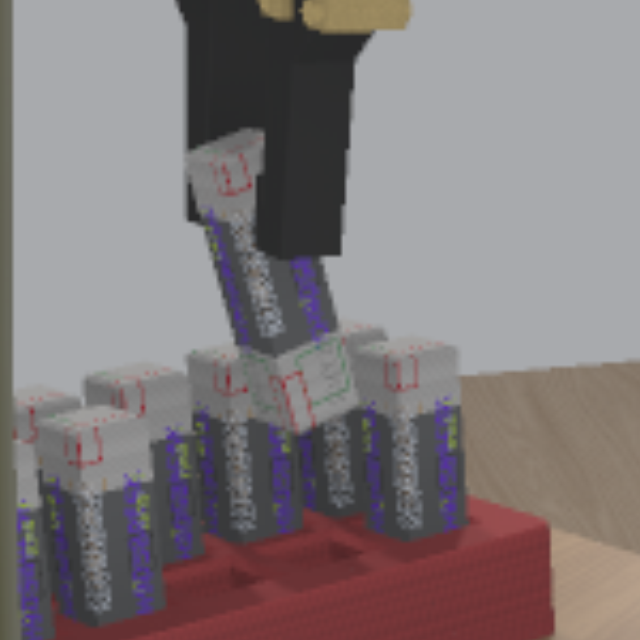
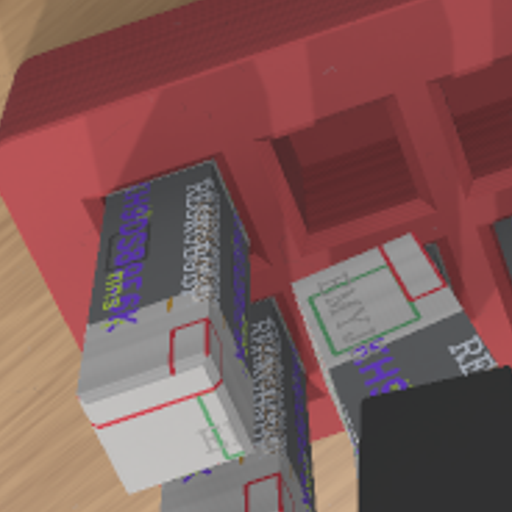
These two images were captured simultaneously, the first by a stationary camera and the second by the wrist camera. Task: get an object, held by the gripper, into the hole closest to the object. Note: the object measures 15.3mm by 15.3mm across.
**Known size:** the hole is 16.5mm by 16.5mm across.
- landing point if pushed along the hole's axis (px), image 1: (319, 548)
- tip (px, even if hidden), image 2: (367, 304)
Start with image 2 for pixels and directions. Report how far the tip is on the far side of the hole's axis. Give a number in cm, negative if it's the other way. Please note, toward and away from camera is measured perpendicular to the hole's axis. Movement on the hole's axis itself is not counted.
0.0
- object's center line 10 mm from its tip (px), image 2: (394, 356)
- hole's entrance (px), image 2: (347, 176)
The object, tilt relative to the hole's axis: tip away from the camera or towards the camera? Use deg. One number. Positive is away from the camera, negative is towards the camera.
+2
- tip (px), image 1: (308, 415)
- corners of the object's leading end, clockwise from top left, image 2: (298, 282), (405, 236), (433, 326), (329, 371)
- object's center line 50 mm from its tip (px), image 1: (244, 176)
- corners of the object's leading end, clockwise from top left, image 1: (263, 422), (318, 397), (354, 409), (298, 434)
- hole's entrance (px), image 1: (319, 548)
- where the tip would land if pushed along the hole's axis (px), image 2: (346, 176)
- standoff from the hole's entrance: 2.8 cm
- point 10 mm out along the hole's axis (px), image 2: (353, 218)
